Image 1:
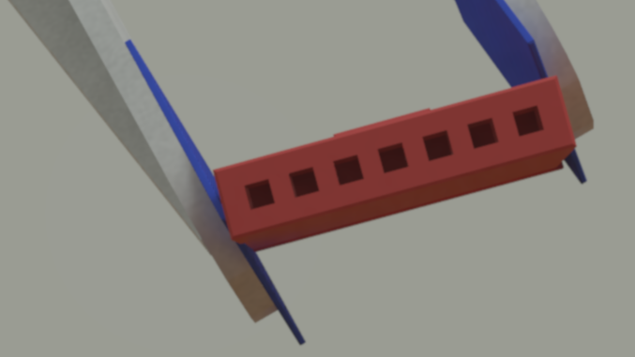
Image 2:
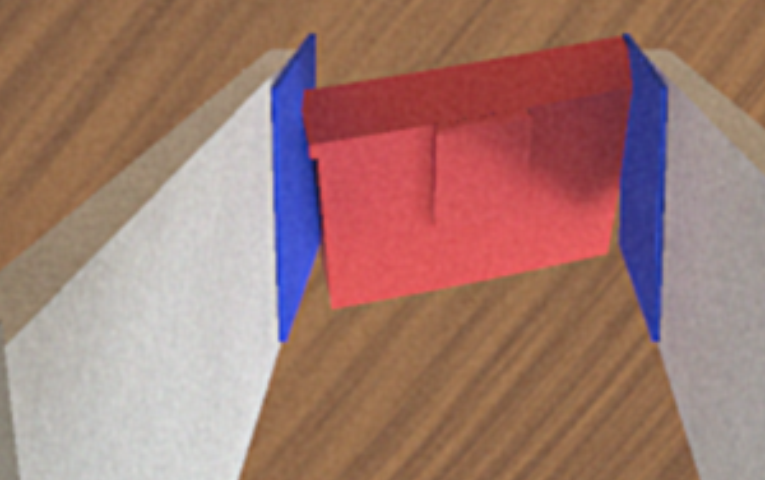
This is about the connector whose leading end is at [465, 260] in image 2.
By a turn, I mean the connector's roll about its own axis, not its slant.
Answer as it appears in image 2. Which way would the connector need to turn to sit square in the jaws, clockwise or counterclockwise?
clockwise
